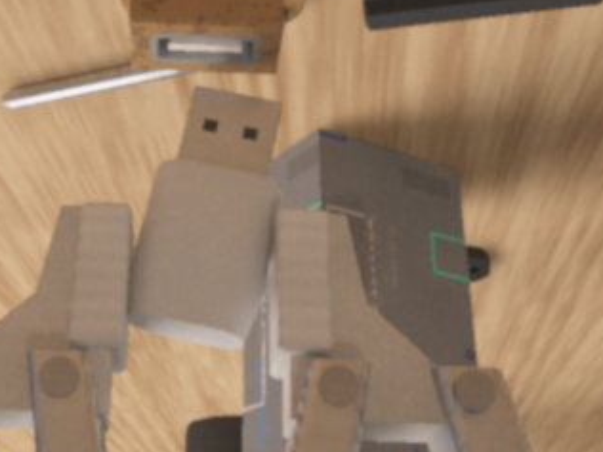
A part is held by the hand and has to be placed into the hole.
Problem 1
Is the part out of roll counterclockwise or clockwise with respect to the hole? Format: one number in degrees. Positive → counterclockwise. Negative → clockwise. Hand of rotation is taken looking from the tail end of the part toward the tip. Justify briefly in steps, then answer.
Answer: Across its tip, its midline runs from [194, 92] to [281, 109]
Matched to the hole, that would run from [194, 91] to [281, 109]
So it's rolled about 0°
=> 0

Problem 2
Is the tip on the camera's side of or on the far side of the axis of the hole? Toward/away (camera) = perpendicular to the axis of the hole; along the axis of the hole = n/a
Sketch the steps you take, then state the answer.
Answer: Tip at [238, 100], hole at [205, 49]
Gap along the axis ≈ 4.4 mm
Pushed straight in, it lands at [238, 72]
Its miss has a component of 22.7 px away from the camera
Scale that way ≈ 3.92 px/mm
Offset = 22.7 / 3.92 = 5.8 mm
=> Far side

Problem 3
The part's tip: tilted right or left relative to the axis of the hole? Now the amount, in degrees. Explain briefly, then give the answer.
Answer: Tip at [238, 100]
30 mm back along its center line: [189, 311]
If it were straight, that would be at [235, 316]
The difference has a component of 46.1 px left
At about 8.27 px/mm, that's 46.1 / 8.27 = 5.6 mm
Its tail end leans asin(5.6 / 30) = 11° that way, so its tip points right
=> 11° right

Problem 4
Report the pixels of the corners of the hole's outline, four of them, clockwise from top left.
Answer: [157, 37], [254, 40], [251, 61], [157, 57]

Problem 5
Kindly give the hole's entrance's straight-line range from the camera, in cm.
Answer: 13.6 cm

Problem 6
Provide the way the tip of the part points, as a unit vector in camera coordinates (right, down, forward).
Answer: [0.21, -0.86, 0.46]

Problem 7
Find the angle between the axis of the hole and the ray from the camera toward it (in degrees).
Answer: 58
